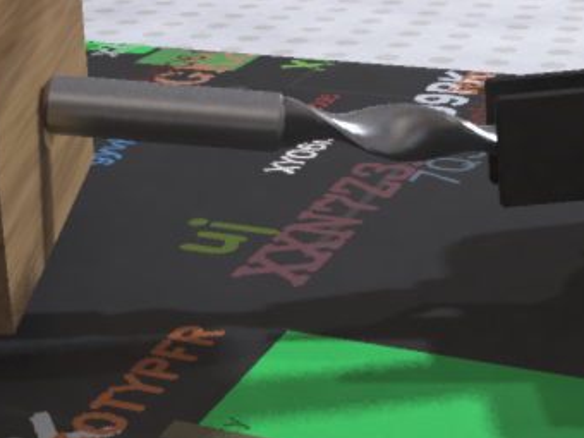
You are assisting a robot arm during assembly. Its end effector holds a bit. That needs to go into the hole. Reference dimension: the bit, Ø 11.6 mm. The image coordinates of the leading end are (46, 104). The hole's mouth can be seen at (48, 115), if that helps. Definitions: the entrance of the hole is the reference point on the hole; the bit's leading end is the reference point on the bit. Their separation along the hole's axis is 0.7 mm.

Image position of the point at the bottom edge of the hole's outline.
(49, 149)
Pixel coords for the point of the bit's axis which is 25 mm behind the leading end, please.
(176, 114)
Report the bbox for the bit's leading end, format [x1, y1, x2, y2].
[42, 80, 50, 127]
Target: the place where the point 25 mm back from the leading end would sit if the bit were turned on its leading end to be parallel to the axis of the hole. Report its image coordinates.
(176, 100)
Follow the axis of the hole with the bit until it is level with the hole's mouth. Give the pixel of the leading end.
(43, 104)
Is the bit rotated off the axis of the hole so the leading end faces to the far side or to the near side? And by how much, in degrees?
2° to the near side
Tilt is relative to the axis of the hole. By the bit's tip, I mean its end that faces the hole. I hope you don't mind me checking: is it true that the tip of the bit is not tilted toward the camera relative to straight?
No
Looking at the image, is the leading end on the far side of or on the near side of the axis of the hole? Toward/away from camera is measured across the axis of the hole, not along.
near side
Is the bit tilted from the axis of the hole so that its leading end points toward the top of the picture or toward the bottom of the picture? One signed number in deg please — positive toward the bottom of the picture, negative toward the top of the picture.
-6
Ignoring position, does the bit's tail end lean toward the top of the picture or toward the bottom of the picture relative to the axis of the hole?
down
